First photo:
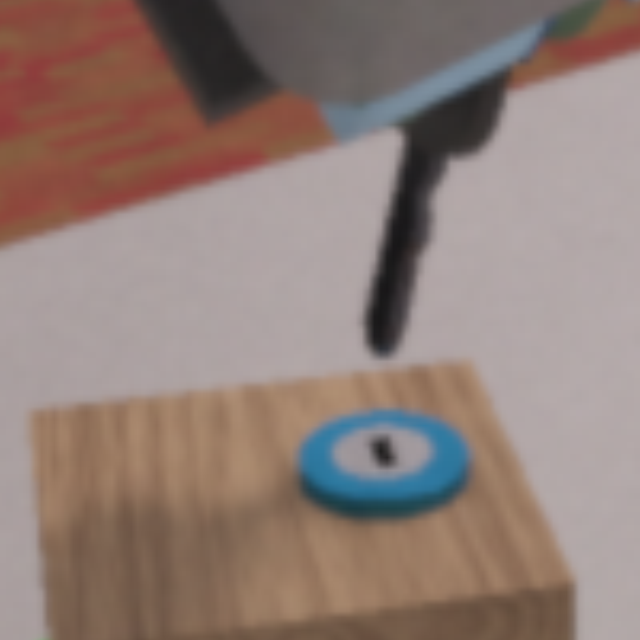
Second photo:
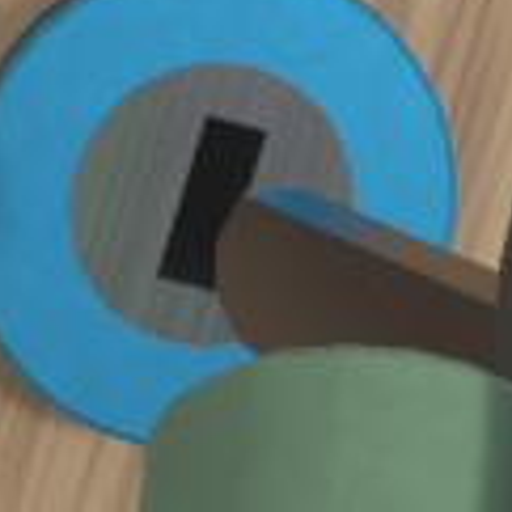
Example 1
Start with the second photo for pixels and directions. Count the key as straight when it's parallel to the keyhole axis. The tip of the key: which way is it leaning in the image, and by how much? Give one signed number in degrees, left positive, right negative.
16°
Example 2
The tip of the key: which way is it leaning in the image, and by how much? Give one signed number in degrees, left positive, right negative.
16°
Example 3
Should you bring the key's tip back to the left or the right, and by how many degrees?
The right, 16°
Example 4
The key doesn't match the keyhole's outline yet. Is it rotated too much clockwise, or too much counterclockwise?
It's rotated too much counterclockwise.
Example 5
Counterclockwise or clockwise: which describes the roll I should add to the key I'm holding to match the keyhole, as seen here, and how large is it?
Clockwise, 17°.
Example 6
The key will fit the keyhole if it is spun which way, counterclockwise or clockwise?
clockwise
